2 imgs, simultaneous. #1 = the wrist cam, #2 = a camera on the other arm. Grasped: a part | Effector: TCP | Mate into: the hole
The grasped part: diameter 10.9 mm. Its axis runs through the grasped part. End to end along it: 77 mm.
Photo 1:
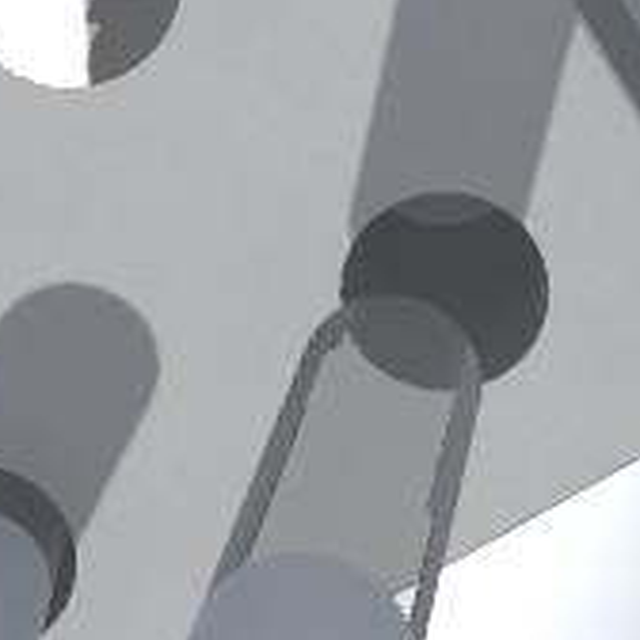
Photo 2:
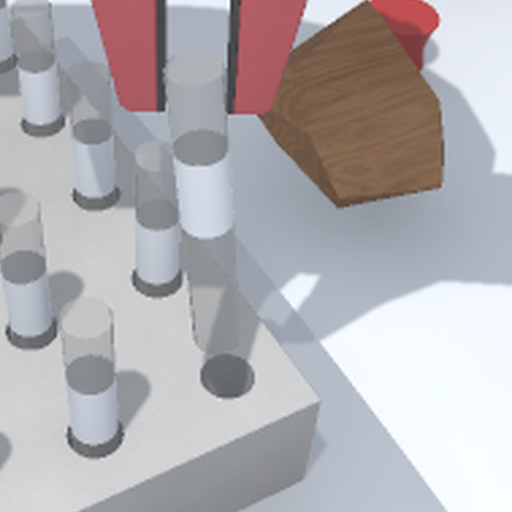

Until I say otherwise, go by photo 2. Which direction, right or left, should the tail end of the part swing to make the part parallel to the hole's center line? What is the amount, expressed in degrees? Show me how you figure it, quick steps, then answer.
Leading end at [217, 338]
50 mm back along its center line: [203, 178]
If it were straight, that would be at [228, 179]
The difference has a component of 24.8 px left
At about 5.1 px/mm, that's 24.8 / 5.1 = 4.9 mm
Its tail end leans asin(4.9 / 50) = 6° that way, so its leading end points right
Answer: Right, 6 degrees

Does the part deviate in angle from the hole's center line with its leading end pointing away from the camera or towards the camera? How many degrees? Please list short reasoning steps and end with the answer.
Leading end at [217, 338]
50 mm back along its center line: [203, 178]
If it were straight, that would be at [228, 179]
The difference has a component of 0.2 px away from the camera
At about 3.45 px/mm, that's 0.2 / 3.45 = 0.1 mm
Its tail end leans asin(0.1 / 50) = 0° that way
Answer: 0 degrees
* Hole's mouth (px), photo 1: [444, 292]
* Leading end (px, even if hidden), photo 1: [392, 376]
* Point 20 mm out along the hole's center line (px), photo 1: [446, 406]
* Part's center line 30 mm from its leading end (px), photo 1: [326, 584]
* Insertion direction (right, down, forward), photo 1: [0.00, -0.21, 0.98]
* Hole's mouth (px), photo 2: [227, 376]
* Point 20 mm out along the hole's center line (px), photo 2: [232, 323]
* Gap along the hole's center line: 14.6 mm
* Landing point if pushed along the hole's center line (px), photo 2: [214, 376]
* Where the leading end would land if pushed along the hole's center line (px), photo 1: [395, 295]
